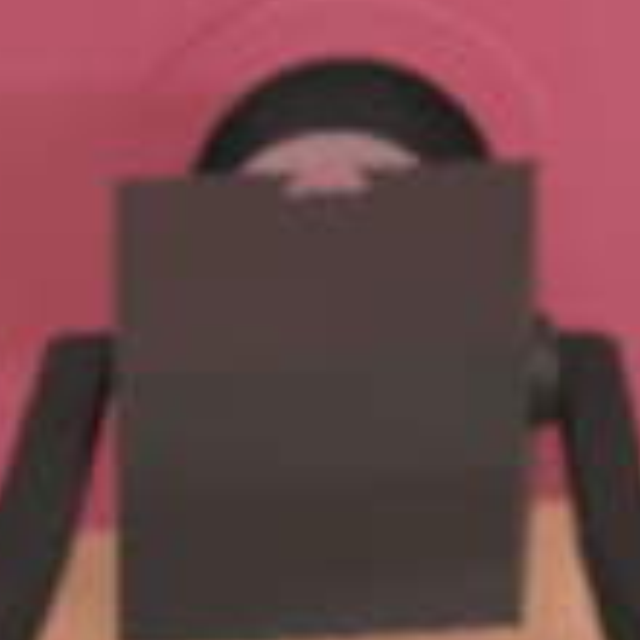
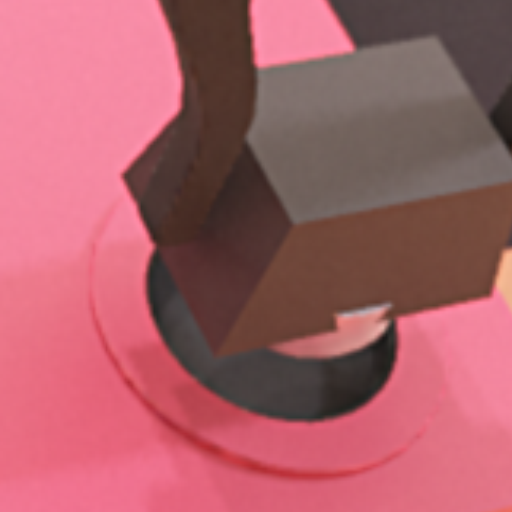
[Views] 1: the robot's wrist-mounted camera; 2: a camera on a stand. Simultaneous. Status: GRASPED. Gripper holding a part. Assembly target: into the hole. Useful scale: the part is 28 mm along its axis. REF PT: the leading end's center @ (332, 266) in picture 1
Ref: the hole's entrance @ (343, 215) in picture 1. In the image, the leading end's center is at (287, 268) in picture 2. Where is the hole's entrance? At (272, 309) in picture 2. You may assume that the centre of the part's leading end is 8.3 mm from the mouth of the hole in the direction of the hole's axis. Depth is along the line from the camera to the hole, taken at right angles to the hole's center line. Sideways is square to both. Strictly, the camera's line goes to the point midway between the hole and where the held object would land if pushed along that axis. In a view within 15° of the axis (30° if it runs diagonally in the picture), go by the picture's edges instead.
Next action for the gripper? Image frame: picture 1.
It's lined up and straight, so guide it straight in.
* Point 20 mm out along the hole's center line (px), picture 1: (337, 357)
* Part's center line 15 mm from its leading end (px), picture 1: (326, 381)
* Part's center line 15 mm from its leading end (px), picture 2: (329, 193)
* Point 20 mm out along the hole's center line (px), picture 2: (327, 211)
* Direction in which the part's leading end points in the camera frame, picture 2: [-0.21, 0.66, 0.72]
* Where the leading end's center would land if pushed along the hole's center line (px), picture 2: (265, 307)
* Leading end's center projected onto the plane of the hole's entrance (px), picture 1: (335, 212)
